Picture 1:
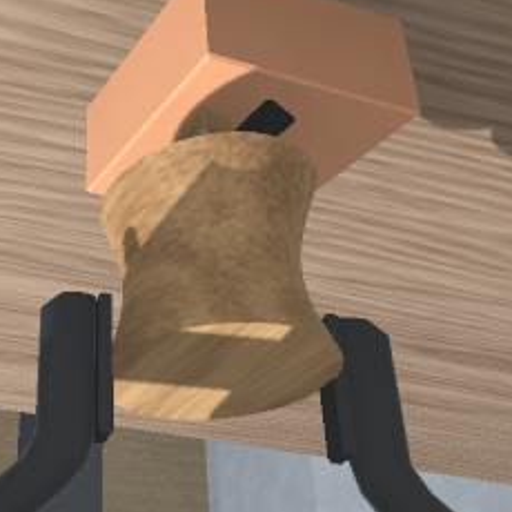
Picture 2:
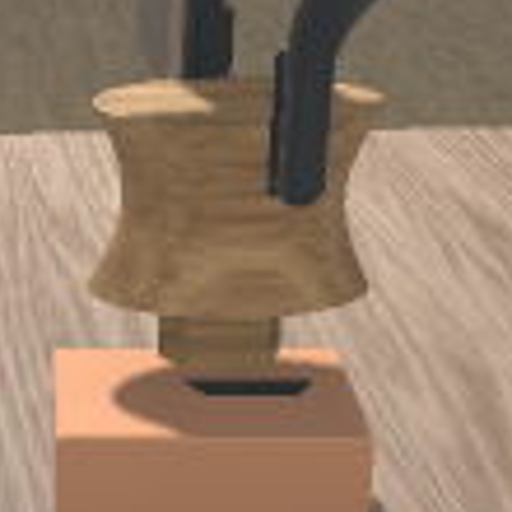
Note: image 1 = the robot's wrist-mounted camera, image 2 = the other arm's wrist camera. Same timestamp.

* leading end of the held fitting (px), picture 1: [199, 140]
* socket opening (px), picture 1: [253, 135]
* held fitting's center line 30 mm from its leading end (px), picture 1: [211, 333]
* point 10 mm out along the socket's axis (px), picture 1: [259, 194]
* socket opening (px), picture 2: [249, 387]
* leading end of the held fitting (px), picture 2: [222, 361]
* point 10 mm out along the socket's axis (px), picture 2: [254, 316]
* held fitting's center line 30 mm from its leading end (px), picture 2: [236, 145]
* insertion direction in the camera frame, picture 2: [0.01, 0.90, 0.43]
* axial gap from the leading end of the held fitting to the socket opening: 1.0 mm
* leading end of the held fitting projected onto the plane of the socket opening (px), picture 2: [222, 368]
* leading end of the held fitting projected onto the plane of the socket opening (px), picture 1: [198, 134]
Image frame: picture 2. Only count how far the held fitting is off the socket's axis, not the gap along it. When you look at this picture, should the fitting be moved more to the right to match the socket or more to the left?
right
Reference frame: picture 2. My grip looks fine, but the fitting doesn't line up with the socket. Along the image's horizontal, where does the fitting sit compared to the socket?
To the left of it.
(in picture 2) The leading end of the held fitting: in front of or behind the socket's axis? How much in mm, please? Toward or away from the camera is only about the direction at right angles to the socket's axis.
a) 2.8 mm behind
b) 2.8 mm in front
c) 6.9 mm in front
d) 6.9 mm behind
d
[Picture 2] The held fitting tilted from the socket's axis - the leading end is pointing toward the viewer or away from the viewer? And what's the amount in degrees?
0°
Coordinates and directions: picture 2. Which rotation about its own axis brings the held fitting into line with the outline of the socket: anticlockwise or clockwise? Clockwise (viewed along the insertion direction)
clockwise
